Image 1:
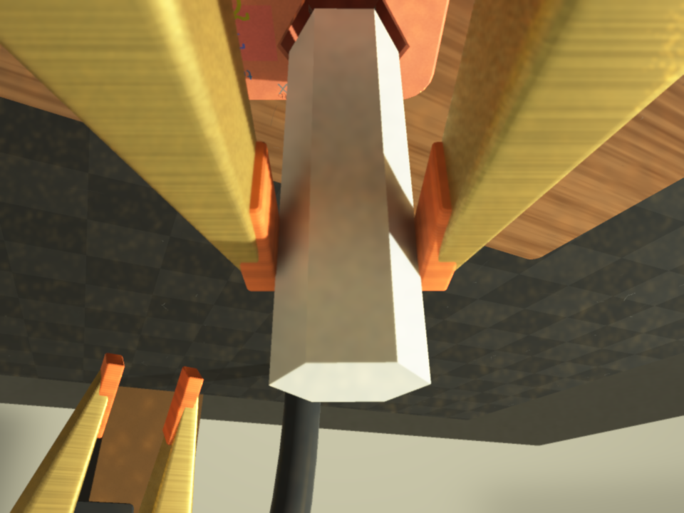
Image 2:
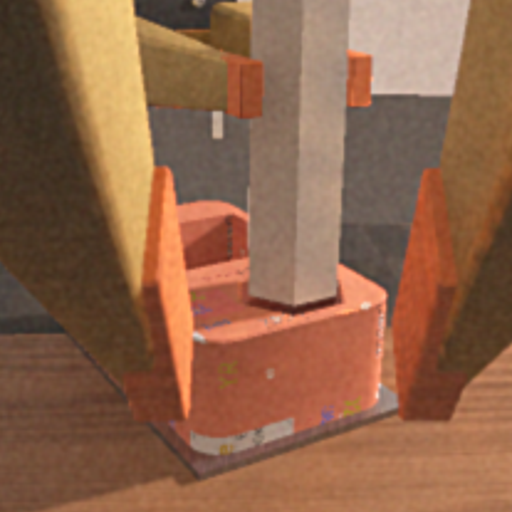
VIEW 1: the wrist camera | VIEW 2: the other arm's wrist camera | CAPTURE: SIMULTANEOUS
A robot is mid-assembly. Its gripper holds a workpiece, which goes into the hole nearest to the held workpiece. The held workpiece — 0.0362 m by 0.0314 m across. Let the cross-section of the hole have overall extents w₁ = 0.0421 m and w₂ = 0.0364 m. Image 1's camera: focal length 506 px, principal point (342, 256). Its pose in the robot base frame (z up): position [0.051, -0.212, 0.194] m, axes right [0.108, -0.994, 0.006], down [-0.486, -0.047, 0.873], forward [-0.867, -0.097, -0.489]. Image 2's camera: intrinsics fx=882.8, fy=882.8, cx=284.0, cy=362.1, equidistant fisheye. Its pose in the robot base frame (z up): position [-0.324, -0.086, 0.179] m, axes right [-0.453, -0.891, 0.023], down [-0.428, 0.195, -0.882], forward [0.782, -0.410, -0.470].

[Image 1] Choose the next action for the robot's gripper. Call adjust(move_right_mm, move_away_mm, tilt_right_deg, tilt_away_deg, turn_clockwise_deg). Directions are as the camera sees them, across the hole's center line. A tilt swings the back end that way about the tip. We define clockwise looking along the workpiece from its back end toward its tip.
adjust(-0.1, -0.4, 0, 0, 0)
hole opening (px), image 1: (343, 46)
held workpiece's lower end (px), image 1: (343, 52)
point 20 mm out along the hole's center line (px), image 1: (343, 89)
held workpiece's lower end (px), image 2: (291, 285)
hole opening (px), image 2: (290, 290)
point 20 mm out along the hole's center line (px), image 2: (291, 239)
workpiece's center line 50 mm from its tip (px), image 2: (295, 152)
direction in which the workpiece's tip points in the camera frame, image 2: [-0.02, 0.89, 0.46]
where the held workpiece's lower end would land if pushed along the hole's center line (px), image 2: (291, 291)
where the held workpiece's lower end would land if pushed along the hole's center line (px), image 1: (343, 47)
